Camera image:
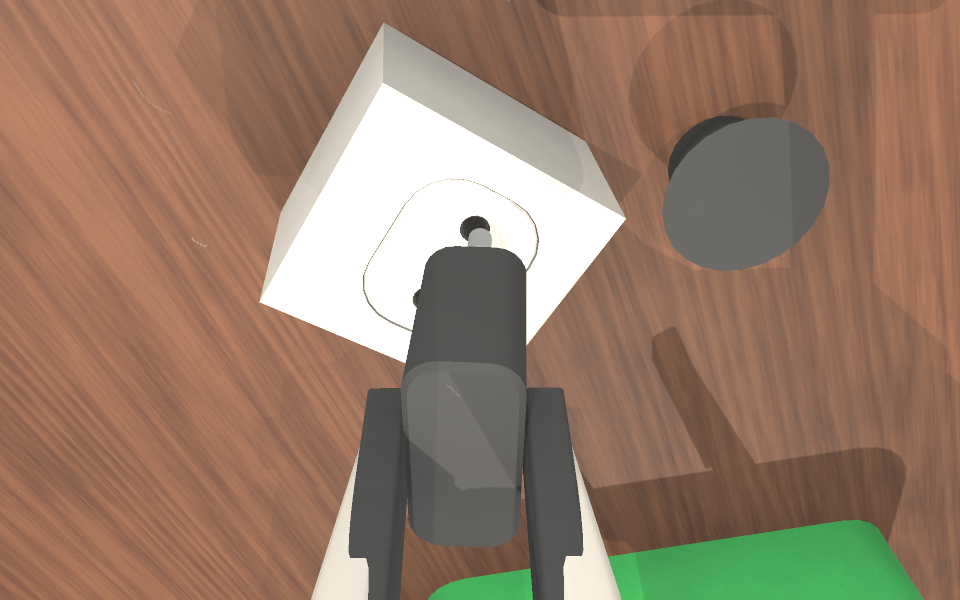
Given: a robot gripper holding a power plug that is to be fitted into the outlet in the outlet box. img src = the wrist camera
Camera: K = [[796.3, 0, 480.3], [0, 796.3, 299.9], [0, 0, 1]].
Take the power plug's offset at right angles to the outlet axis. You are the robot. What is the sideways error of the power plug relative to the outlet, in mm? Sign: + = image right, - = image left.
+5 mm

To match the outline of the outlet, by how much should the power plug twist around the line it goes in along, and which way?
Clockwise, 32°.

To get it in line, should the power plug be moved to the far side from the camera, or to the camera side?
To the far side from the camera, 1 mm.

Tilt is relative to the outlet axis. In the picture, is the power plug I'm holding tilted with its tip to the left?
No

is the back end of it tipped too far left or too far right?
left
